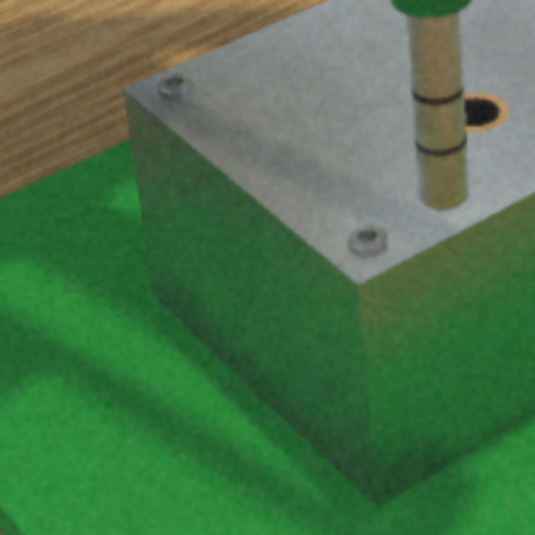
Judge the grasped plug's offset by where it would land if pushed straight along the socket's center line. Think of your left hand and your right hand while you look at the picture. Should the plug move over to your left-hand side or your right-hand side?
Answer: It should move over to the right-hand side.
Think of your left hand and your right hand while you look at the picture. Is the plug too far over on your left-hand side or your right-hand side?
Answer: It's too far over on the left-hand side.
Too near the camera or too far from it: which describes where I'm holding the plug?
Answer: Too near the camera.
